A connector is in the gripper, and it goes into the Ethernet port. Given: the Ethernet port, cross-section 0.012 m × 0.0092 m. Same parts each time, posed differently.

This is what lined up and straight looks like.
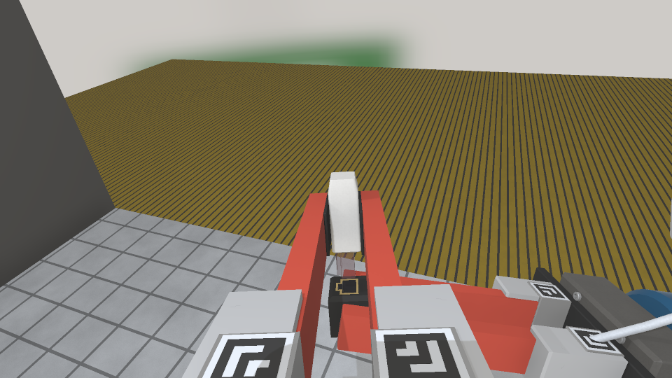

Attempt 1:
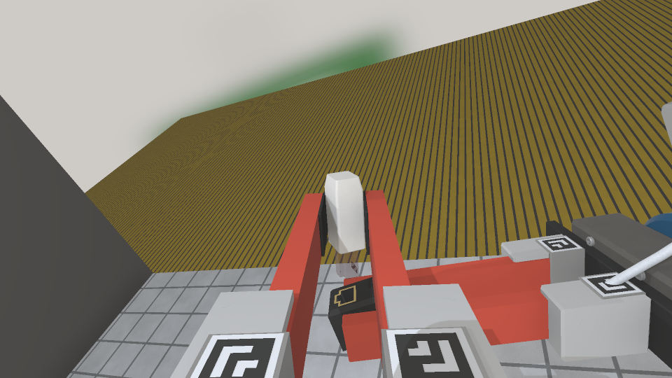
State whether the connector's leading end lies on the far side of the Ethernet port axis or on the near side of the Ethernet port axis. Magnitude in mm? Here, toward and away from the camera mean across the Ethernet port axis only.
far side, 3.2 mm
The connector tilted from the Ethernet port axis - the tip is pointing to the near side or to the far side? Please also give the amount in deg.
far side, 4.4 degrees
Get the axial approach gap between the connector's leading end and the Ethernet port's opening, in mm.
9.5 mm

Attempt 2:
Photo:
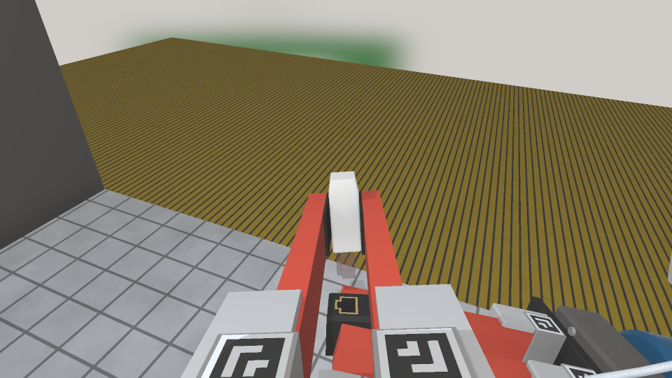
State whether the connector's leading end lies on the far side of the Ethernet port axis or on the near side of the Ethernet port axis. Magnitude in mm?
far side, 5.4 mm
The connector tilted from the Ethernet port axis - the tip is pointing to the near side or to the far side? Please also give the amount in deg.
near side, 0.5 degrees
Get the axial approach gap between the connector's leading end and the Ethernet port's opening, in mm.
14.9 mm

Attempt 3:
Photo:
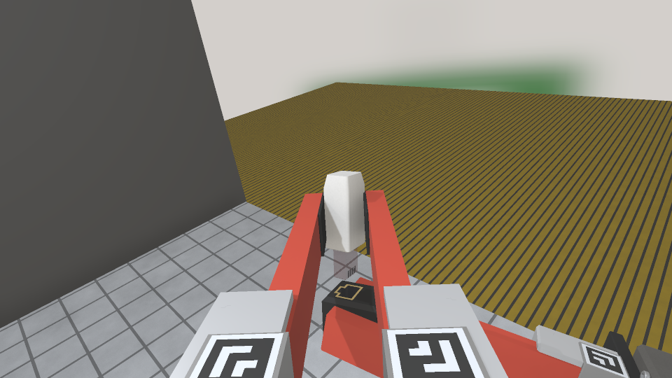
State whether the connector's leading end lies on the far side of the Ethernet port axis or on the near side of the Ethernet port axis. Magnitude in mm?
near side, 0.4 mm
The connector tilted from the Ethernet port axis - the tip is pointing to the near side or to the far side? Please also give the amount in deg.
near side, 0.7 degrees
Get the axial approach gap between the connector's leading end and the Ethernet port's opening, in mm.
9.5 mm

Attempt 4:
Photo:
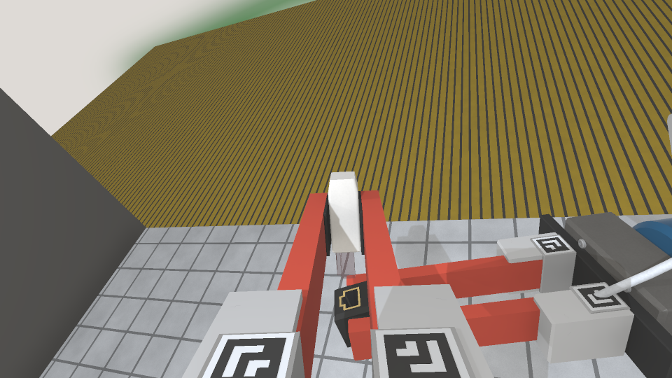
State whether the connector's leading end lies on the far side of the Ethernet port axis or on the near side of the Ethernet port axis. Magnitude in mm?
near side, 1.8 mm
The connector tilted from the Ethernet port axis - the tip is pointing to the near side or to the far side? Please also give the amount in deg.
near side, 5.7 degrees
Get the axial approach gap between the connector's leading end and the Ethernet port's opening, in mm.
17.1 mm

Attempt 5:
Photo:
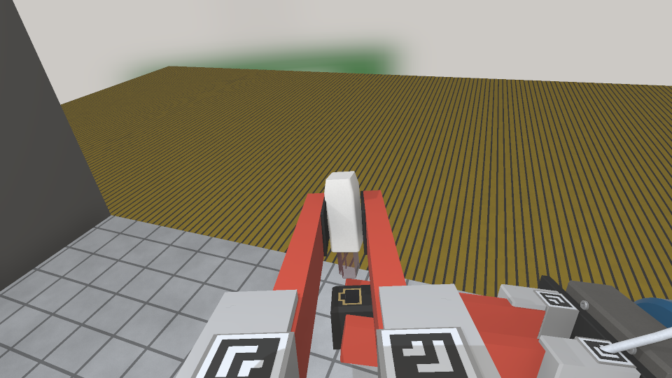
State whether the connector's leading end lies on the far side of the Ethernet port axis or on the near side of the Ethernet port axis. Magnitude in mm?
far side, 5.6 mm
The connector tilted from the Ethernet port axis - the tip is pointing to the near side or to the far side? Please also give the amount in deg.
far side, 0.4 degrees
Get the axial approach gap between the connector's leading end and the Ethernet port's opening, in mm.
9.7 mm

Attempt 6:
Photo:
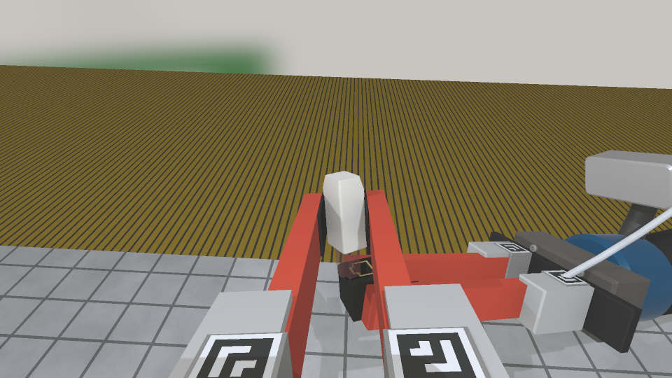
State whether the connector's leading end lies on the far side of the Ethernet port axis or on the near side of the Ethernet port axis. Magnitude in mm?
near side, 4.3 mm
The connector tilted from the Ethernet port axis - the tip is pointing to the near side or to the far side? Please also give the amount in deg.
far side, 0.2 degrees
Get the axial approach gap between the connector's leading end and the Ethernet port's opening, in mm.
0.3 mm

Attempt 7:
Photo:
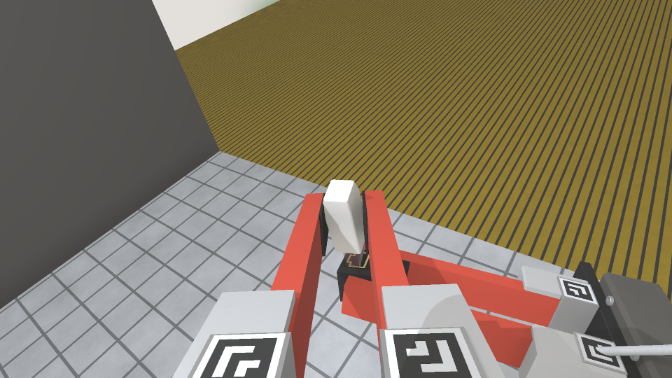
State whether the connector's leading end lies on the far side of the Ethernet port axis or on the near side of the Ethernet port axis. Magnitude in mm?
near side, 4.5 mm
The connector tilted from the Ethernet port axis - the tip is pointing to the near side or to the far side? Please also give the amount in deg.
far side, 18.2 degrees
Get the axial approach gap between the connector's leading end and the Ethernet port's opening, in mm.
4.4 mm
